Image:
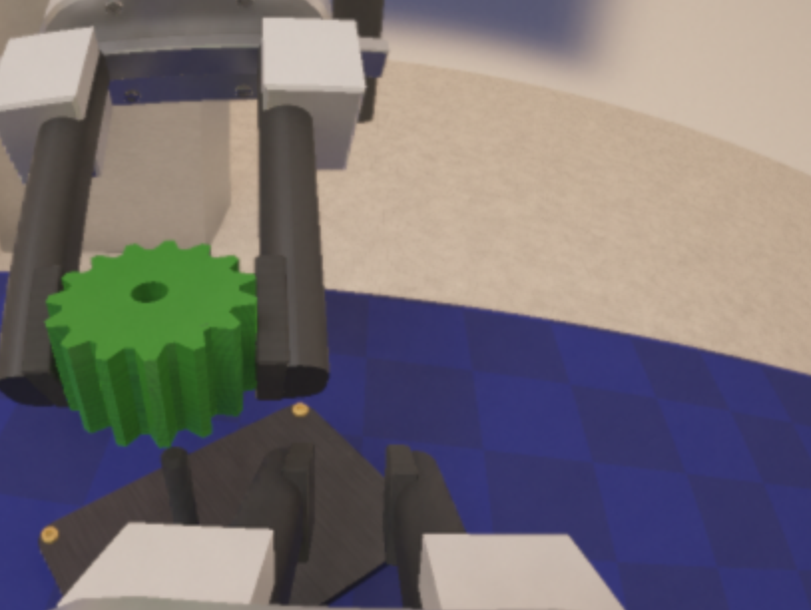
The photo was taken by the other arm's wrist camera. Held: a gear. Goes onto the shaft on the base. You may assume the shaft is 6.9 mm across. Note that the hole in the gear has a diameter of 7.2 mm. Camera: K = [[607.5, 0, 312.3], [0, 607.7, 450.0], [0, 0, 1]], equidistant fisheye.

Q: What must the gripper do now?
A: It's lined up and straight, so guide it straight on.
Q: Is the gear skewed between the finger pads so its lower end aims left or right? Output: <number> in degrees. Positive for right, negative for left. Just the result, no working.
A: 0.0
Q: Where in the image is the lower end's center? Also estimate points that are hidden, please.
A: (161, 376)
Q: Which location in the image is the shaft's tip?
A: (173, 452)
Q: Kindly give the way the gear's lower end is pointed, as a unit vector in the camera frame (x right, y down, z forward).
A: [-0.06, 0.67, 0.74]
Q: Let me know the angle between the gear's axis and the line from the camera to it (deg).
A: 49.5
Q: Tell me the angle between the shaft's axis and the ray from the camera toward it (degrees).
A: 42.2
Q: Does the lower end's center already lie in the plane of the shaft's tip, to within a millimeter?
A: No
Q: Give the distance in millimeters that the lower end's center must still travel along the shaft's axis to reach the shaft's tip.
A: 23.8 mm
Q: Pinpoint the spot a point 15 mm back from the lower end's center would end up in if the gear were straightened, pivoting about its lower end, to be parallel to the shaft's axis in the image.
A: (153, 317)
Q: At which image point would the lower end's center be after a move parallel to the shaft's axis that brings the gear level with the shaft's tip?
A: (173, 452)
